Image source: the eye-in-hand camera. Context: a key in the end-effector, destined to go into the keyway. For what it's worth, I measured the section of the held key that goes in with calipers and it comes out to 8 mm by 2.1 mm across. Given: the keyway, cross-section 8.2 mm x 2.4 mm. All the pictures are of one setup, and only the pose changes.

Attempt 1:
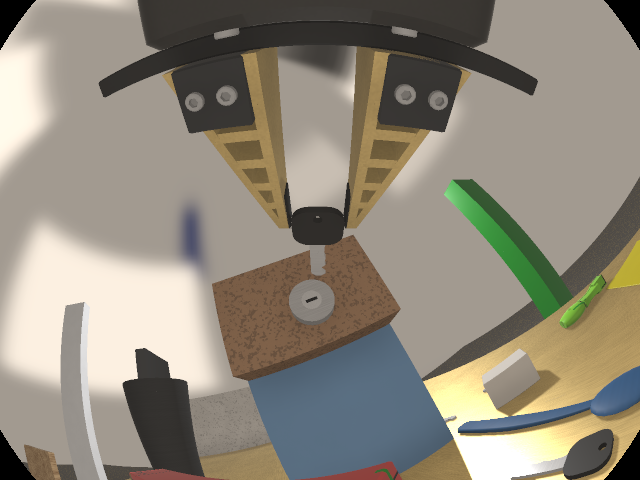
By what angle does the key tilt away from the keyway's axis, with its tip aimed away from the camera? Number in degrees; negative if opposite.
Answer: 2
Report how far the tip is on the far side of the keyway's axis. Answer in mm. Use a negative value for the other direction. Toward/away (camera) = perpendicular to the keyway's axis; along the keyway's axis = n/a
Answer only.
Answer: 2
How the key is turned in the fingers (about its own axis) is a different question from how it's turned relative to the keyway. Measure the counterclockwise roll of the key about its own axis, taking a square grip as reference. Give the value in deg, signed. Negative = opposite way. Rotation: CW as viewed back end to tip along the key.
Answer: 0
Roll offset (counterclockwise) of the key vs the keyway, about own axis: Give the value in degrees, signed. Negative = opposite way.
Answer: -23
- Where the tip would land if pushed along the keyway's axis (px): [319, 296]
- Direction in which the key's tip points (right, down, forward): [0.00, 0.59, 0.81]
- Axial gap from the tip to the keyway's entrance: 31 mm

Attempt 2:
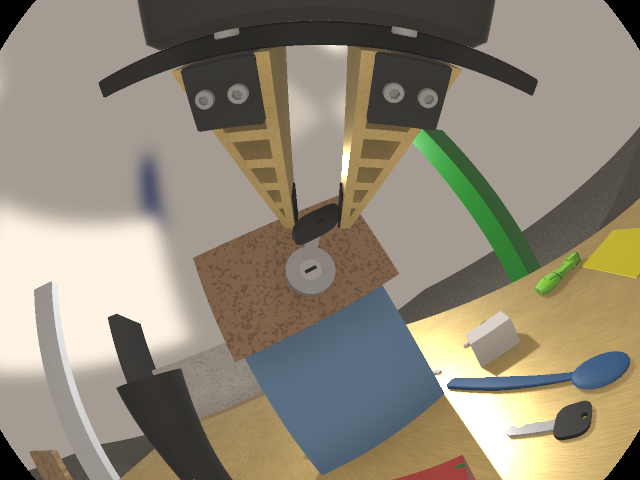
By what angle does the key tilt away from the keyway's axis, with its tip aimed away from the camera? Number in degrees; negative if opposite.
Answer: 0
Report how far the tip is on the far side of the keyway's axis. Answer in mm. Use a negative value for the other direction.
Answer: 3
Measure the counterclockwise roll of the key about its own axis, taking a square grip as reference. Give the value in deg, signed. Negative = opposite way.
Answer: 31
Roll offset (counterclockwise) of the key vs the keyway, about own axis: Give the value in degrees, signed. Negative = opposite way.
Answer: 2
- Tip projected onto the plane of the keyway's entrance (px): [307, 263]
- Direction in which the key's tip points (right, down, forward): [-0.12, 0.41, 0.91]
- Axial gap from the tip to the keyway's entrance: 11 mm

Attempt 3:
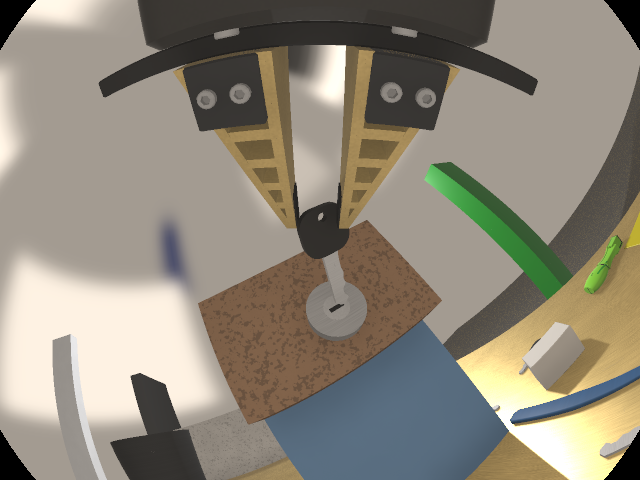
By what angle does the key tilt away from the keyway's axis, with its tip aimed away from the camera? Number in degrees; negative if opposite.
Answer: -21
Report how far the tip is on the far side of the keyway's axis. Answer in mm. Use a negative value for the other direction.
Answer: 3
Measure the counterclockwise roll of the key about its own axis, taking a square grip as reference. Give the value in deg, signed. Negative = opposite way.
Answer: 28
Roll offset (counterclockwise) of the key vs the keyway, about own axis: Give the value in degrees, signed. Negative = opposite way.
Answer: 0
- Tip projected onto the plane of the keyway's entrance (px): [342, 302]
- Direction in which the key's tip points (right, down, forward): [0.23, 0.86, 0.46]
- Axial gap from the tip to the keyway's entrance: 1 mm

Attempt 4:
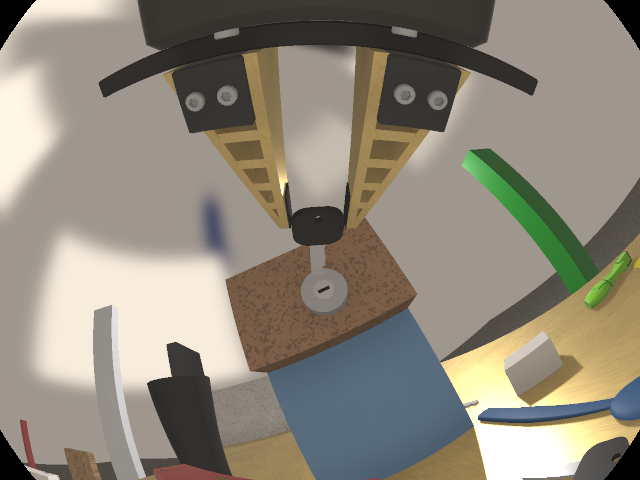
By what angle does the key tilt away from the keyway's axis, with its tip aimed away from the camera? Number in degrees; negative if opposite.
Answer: 0
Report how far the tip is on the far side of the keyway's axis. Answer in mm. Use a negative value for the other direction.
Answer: 0
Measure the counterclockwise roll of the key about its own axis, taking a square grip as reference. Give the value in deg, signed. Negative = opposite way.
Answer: 5
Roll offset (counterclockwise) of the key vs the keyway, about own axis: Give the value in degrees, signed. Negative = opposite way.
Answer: -18
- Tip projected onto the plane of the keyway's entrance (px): [323, 289]
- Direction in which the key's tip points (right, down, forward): [0.00, 0.59, 0.81]
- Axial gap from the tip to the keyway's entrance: 25 mm

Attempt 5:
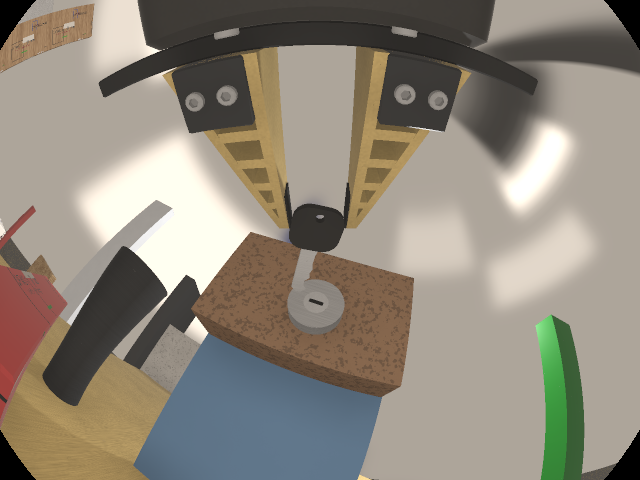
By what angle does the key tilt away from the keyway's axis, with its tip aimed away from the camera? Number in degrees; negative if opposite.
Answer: -3
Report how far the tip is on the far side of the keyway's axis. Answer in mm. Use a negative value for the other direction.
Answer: 4
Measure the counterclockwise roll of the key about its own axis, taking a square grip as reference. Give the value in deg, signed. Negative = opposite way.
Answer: 1
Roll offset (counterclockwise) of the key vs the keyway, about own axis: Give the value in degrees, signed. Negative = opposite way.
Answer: 19
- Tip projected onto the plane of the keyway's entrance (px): [298, 295]
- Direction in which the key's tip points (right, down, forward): [-0.25, 0.75, 0.62]
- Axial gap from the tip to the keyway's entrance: 6 mm

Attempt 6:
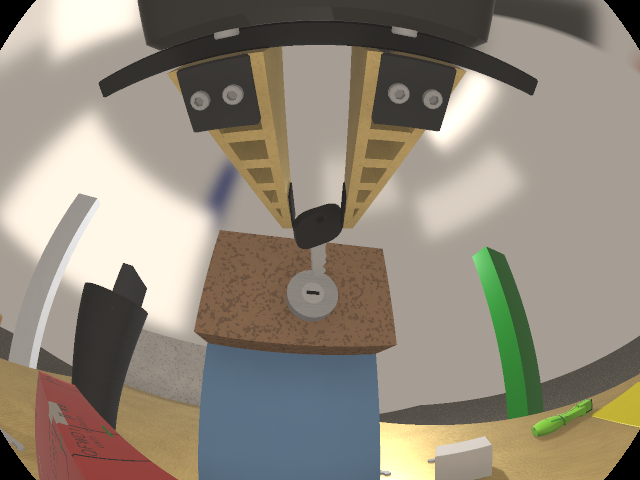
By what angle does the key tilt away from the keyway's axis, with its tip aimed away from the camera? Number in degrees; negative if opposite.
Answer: 4
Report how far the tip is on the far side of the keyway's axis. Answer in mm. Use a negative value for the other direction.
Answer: 6
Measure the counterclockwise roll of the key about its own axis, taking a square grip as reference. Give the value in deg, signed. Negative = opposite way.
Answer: 24
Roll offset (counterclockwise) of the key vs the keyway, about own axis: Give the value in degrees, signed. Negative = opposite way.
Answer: 24
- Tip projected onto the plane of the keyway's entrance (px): [315, 283]
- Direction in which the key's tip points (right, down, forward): [0.00, 0.59, 0.81]
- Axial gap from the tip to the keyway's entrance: 13 mm

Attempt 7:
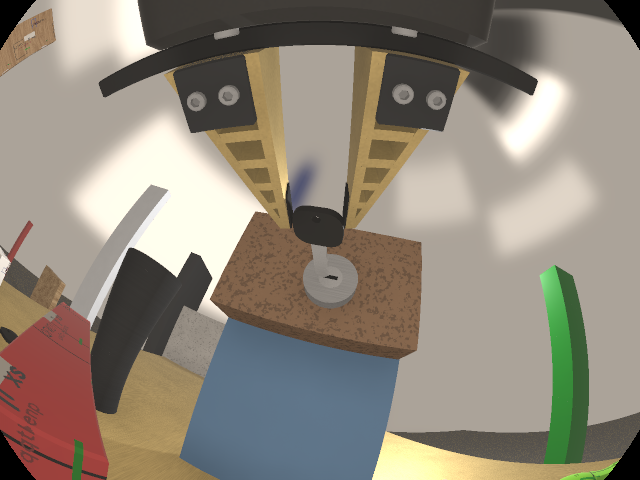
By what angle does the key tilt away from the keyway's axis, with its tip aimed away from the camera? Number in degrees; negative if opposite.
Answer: 0
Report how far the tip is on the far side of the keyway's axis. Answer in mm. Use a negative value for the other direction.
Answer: 1
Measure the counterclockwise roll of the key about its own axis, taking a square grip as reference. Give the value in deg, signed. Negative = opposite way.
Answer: -15
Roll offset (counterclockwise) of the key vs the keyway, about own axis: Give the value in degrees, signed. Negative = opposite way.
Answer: 0
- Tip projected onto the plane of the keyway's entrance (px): [322, 275]
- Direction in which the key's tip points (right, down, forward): [0.06, 0.60, 0.79]
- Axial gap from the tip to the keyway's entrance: 0 mm

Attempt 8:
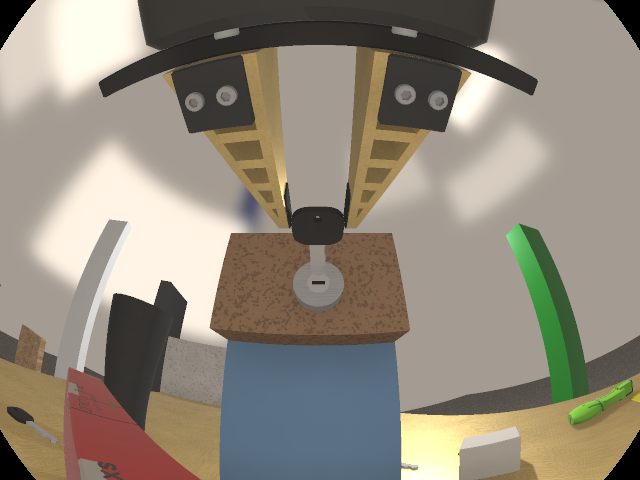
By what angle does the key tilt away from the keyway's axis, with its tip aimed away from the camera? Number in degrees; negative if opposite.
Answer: 0
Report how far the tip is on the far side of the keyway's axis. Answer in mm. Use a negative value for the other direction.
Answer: 0
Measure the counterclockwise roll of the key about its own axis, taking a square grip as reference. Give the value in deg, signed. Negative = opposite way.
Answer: 0
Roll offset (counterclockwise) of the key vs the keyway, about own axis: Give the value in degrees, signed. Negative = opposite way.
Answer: 0
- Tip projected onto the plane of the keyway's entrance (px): [318, 282]
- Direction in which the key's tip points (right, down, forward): [0.00, 0.59, 0.81]
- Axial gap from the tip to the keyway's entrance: 11 mm
